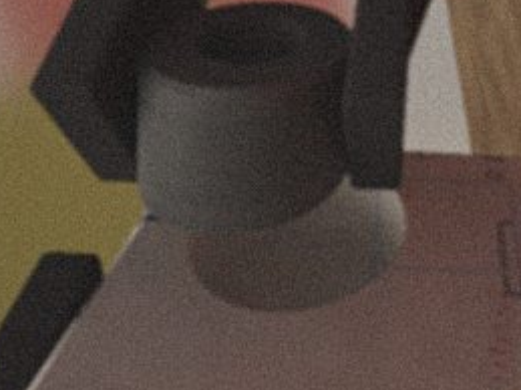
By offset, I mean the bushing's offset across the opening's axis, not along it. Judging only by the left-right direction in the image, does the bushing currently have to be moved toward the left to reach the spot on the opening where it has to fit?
No
